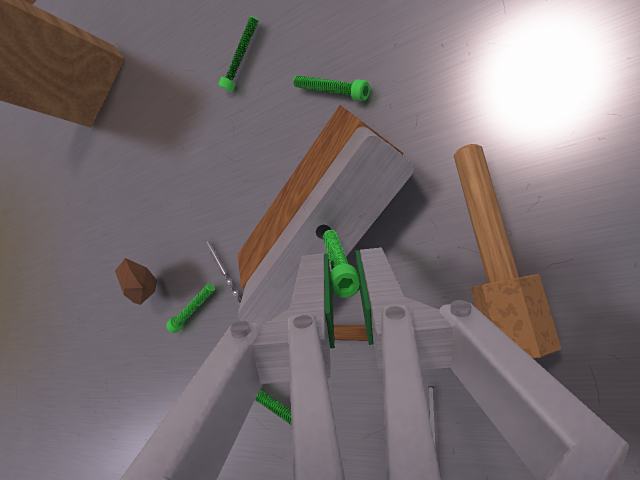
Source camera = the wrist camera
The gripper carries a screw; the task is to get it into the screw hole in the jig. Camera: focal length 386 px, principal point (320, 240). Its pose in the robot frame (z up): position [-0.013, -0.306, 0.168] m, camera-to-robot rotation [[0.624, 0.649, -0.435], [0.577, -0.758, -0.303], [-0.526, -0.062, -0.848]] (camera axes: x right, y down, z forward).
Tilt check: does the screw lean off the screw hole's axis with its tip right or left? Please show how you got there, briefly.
Tip at (330, 236)
30 mm back along its center line: (340, 267)
If it were straight, that would be at (335, 270)
The difference has a component of 5.0 px right
At about 2.98 px/mm, that's 5.0 / 2.98 = 1.7 mm
Its tail end leans asin(1.7 / 30) = 3° that way, so its tip points left
Answer: Left
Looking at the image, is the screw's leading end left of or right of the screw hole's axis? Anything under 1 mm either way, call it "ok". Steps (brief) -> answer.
Tip at (330, 236), screw hole at (323, 232)
Gap along the axis ≈ 3.9 mm
Pushed straight in, it lands at (329, 232)
Its miss has a component of 6.0 px right
Scale that way ≈ 2.4 px/mm
Offset = 6.0 / 2.4 = 2.5 mm
Answer: Right
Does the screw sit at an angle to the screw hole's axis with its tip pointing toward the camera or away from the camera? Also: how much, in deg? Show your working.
Tip at (330, 236)
30 mm back along its center line: (340, 267)
If it were straight, that would be at (335, 270)
The difference has a component of 2.9 px toward the camera
At about 2.64 px/mm, that's 2.9 / 2.64 = 1.1 mm
Its tail end leans asin(1.1 / 30) = 2° that way, so its tip points away from the camera
Answer: Away, 2°
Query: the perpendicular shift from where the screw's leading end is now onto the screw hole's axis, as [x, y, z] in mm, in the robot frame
[-1.7, -1.2, 1.6]
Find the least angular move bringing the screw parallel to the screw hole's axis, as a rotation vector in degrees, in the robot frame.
[3, -1, -3]
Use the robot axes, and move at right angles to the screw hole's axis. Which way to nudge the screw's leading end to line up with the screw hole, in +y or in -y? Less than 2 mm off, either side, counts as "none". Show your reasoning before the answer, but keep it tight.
Move right ≈ -2.5 mm, along [0.54, 0.68, -0.50]
Move away from the camera ≈ -0.7 mm, along [0.50, -0.73, -0.46]
y: -2.5 × 0.68 + -0.7 × -0.73 = -1.2 mm
Answer: none
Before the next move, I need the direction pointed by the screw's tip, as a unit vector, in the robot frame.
[-0.69, -0.06, -0.72]
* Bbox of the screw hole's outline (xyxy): [315, 224, 331, 239]
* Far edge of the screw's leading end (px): (331, 242)
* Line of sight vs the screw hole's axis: 22°
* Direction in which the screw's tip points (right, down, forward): [-0.09, -0.35, 0.93]
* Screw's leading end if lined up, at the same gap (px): (324, 235)
